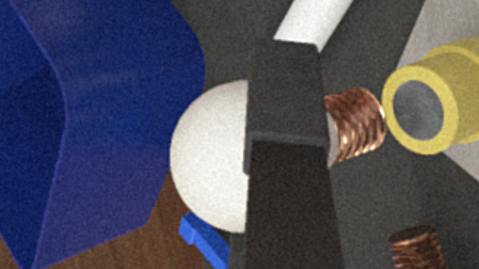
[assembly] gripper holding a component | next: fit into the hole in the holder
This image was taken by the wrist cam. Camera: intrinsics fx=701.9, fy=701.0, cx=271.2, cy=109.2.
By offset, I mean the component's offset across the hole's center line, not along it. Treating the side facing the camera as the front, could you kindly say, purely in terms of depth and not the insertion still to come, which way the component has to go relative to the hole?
Toward the back
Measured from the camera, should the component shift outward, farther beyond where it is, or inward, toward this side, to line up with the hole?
Outward
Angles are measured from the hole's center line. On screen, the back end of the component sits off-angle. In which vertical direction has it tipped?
Up
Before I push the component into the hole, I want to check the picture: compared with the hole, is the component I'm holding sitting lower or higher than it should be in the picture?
higher
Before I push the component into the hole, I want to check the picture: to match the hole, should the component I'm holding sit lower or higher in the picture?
lower
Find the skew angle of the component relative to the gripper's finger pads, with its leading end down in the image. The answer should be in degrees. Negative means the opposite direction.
-1
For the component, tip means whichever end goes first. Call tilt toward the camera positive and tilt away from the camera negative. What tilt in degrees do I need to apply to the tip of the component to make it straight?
-4°
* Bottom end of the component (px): (365, 118)
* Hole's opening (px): (417, 110)
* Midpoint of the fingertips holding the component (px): (271, 139)
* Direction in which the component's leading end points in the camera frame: [0.80, -0.23, 0.56]
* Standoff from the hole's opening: 2.41 cm
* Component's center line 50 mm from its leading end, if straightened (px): (213, 180)
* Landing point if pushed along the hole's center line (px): (421, 95)
